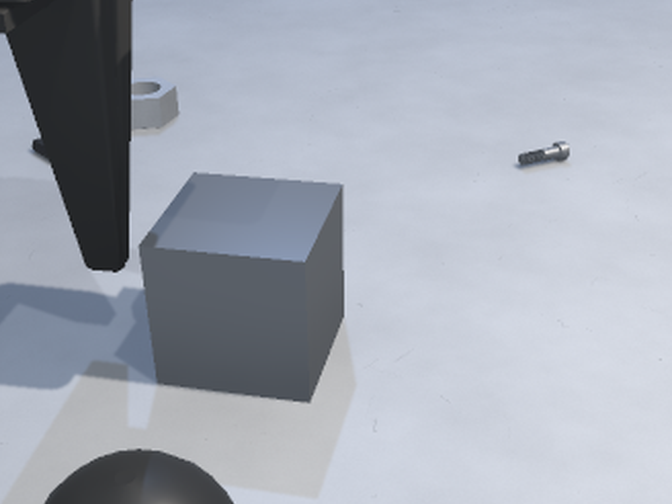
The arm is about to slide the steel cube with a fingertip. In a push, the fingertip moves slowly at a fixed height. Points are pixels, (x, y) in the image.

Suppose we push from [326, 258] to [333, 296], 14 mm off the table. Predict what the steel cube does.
It slides, and turns clockwise by about 20° (seen from above).
